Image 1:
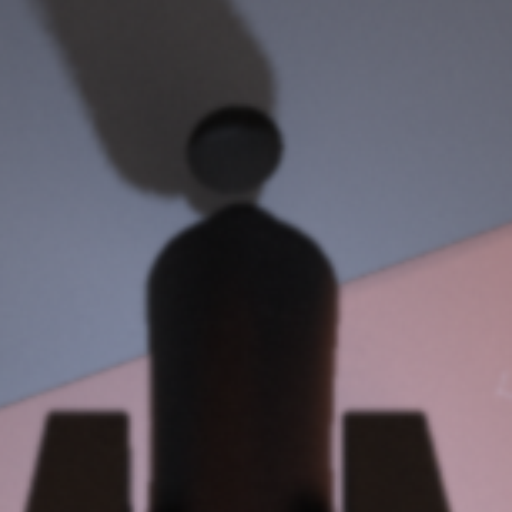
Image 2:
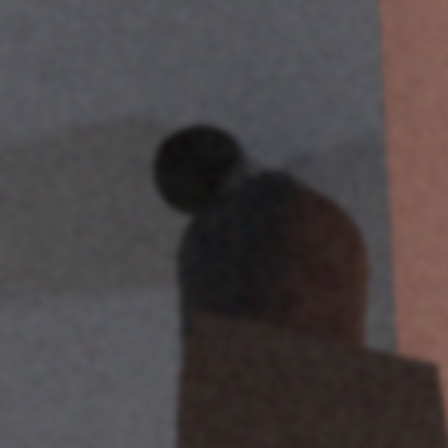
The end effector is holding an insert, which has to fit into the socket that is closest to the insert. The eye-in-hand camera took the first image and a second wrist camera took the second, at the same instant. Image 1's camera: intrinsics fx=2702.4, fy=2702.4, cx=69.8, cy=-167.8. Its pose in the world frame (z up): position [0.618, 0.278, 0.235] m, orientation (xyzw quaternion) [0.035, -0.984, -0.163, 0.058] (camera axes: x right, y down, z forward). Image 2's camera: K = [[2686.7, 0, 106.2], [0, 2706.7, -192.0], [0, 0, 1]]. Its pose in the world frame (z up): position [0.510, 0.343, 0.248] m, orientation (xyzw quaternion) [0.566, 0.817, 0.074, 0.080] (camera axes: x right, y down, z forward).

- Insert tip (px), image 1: (242, 231)
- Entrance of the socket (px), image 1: (234, 149)
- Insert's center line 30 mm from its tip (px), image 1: (241, 456)
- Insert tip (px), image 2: (272, 199)
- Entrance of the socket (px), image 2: (200, 171)
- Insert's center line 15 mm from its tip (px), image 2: (272, 305)
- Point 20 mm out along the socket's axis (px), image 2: (197, 268)
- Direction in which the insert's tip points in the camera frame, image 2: [0.05, -0.37, 0.93]
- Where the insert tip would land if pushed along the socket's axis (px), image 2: (271, 187)
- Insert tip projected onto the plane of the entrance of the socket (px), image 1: (237, 215)

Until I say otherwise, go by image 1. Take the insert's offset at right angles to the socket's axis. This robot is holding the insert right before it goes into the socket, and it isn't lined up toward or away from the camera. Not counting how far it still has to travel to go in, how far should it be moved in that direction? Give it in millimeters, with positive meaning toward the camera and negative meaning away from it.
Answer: +5.4 mm

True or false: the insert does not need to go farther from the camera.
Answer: True
